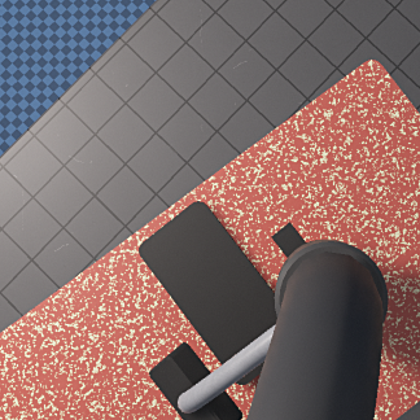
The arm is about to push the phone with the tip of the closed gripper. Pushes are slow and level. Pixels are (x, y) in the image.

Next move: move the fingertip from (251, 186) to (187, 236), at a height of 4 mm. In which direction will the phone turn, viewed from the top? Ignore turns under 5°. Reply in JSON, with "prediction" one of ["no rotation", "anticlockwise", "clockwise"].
{"prediction": "anticlockwise"}
